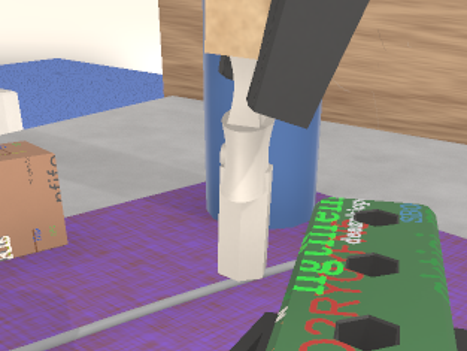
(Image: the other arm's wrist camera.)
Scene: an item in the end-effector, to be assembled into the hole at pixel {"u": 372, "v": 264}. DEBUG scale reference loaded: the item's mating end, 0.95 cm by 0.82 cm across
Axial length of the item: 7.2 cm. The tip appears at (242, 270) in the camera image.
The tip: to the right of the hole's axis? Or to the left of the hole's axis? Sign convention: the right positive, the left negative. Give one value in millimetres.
-25

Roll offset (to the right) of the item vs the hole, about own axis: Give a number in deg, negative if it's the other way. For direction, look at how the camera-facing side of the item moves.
3

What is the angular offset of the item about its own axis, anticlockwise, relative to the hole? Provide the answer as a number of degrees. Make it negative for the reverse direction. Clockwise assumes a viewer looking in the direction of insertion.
3

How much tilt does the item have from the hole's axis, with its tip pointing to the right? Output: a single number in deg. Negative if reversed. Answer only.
-4

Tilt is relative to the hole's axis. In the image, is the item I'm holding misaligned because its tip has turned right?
No

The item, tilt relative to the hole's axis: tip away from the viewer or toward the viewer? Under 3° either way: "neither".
neither

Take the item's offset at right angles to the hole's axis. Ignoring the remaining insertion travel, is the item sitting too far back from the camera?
No.

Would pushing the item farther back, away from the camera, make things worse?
No
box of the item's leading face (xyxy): [219, 261, 264, 281]

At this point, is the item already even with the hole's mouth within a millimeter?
yes
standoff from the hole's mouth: 0 mm
